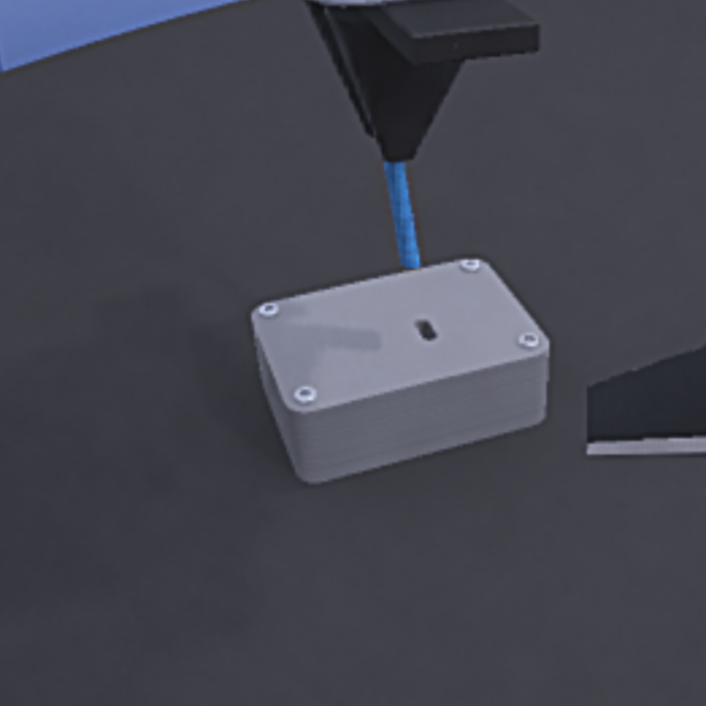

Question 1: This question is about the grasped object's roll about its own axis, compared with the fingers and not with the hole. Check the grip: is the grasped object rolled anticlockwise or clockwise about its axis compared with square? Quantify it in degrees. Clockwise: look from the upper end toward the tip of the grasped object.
Can't tell exactly from this view: somewhere between 15° clockwise and 17° anticlockwise. I'd look again from closer, or from another side.

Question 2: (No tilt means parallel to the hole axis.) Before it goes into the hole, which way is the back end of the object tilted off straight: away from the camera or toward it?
The back end is tilted 17° away from the camera.

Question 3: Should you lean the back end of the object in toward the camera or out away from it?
toward

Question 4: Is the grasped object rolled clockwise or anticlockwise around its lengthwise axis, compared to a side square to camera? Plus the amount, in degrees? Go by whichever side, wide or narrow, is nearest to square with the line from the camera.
Can't tell exactly from this view: somewhere between 1° clockwise and 31° anticlockwise. A closer look or another angle would help.

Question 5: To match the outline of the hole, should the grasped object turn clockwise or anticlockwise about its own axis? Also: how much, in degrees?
Unclear from this view: somewhere between 6° clockwise and 26° anticlockwise. I'd look again from closer, or from another side.

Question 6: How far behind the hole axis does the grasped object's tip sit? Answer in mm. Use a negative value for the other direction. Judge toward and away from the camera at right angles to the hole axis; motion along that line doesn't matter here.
-1.1

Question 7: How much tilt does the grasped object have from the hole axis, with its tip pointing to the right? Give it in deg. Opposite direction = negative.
7

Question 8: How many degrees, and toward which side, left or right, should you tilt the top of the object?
7 degrees, right
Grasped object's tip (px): (410, 264)
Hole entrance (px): (425, 329)
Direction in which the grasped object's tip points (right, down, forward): [0.14, 0.89, 0.44]
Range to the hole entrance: 27.1 cm
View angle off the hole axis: 55°
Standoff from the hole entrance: 21.7 mm
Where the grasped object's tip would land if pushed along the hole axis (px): (413, 332)
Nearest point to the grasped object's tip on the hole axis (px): (423, 261)
